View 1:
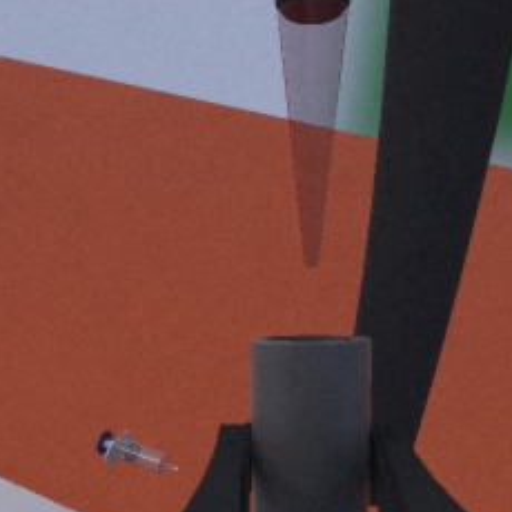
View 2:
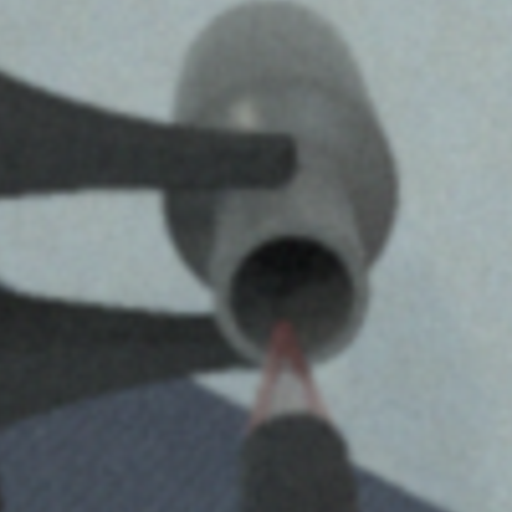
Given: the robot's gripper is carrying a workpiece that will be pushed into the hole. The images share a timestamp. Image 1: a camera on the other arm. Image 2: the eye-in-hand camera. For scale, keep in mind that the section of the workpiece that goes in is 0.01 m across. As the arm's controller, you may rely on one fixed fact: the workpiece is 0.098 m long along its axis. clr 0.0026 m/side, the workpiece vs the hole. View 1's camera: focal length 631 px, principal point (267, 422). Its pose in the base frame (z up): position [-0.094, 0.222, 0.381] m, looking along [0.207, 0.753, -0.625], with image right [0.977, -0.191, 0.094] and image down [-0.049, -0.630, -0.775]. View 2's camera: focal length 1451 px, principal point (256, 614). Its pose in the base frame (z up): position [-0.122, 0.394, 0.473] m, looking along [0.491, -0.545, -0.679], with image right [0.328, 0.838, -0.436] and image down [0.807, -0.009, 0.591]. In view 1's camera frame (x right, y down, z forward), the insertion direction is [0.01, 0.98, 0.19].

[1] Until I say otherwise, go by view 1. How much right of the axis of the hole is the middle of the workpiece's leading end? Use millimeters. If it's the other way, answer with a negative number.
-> 0

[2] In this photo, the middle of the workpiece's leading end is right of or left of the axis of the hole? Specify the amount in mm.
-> 0 mm

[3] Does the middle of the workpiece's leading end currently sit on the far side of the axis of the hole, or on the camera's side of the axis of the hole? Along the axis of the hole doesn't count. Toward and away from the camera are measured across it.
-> Camera's side

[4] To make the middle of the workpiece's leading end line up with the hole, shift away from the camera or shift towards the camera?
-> Away
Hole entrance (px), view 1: (310, 338)
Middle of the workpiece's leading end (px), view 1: (311, 266)
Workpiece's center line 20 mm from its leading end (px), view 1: (312, 124)
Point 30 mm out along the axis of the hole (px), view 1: (311, 133)
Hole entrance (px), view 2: (291, 297)
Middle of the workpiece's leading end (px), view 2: (282, 329)
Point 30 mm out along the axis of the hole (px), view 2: (302, 393)
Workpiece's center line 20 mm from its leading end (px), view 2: (288, 397)
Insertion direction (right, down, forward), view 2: [-0.02, -0.52, 0.86]
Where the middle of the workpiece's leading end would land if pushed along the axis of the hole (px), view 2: (279, 298)
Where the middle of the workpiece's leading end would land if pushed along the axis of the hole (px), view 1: (311, 338)
